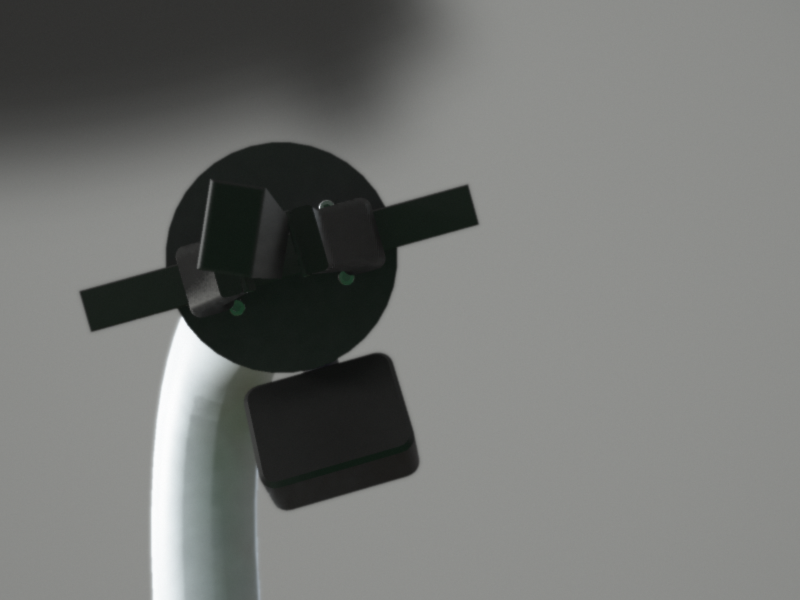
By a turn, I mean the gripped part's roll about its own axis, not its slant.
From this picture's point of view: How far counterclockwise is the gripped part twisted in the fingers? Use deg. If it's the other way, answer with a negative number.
-24
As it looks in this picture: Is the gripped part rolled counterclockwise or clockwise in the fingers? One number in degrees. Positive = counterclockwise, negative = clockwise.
-24
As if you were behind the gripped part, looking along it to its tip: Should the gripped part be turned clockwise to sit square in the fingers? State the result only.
Yes
